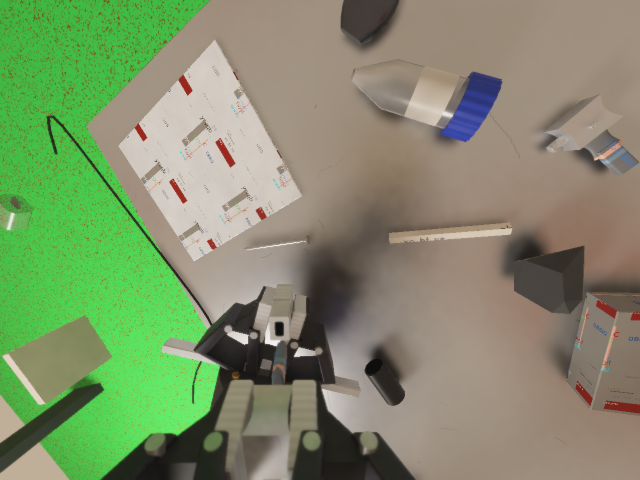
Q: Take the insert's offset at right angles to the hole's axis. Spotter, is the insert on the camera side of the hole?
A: Yes

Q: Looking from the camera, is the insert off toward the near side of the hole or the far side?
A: Near side

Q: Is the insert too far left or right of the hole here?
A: right

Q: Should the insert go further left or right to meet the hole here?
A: left

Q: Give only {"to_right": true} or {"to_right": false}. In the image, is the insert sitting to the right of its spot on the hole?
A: {"to_right": true}
